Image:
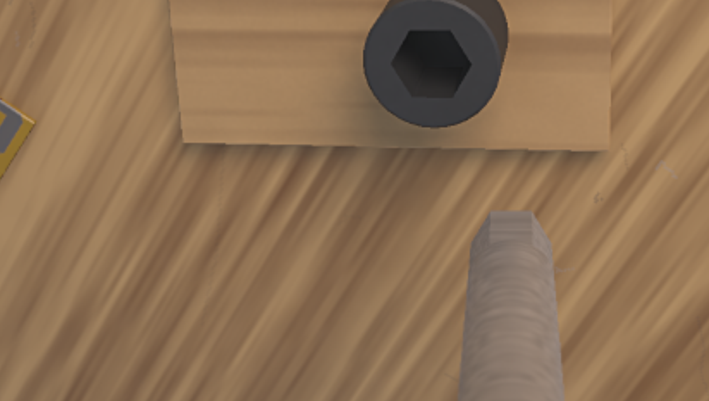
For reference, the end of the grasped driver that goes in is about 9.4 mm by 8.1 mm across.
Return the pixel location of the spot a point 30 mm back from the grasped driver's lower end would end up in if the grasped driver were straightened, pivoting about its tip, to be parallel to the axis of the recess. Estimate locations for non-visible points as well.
(486, 398)
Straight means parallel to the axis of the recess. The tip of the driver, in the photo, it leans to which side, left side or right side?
left
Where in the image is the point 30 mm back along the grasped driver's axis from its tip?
(511, 380)
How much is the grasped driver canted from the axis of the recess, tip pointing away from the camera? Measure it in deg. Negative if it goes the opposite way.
5
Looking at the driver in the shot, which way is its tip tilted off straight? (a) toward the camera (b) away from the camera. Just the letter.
b
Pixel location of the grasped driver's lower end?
(511, 241)
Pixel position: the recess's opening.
(431, 64)
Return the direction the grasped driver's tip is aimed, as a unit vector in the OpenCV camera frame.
[0.00, -0.22, 0.97]
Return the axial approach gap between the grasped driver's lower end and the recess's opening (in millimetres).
8.4 mm
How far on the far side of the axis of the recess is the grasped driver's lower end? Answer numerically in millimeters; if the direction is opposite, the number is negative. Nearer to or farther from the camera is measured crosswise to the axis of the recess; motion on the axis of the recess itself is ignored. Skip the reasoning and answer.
15.5
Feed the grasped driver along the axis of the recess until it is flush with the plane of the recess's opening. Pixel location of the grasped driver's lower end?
(516, 209)
